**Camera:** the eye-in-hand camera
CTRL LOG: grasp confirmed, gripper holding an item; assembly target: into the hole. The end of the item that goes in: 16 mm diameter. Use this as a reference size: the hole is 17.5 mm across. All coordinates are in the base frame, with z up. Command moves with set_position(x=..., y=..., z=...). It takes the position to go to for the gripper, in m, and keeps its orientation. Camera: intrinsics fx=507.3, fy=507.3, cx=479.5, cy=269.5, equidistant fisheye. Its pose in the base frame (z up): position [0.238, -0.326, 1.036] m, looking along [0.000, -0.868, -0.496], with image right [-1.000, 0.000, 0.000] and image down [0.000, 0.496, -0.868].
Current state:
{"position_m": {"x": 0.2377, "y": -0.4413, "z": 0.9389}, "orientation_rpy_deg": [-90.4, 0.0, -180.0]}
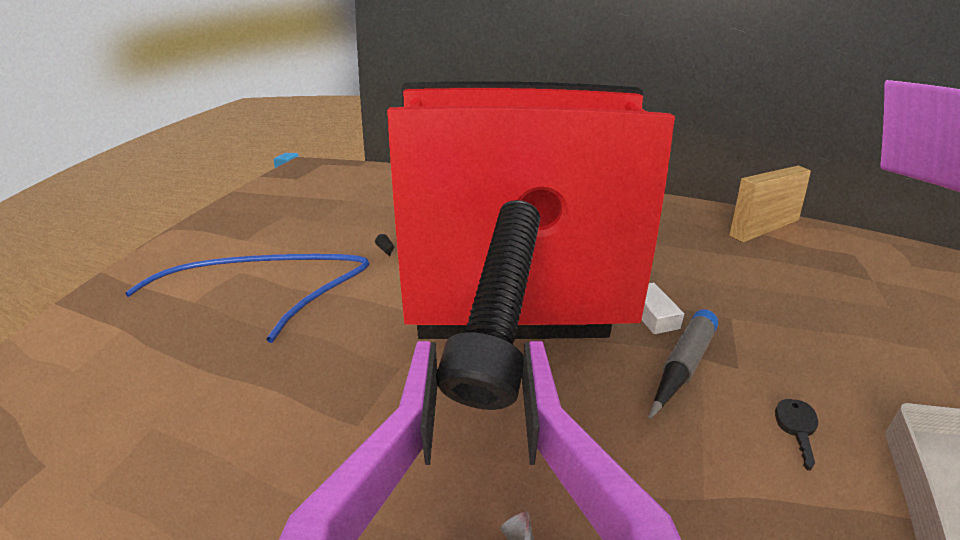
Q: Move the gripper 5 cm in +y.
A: set_position(x=0.2377, y=-0.3913, z=0.9389)
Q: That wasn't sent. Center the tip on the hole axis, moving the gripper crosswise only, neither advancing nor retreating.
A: set_position(x=0.2288, y=-0.4413, z=0.9361)
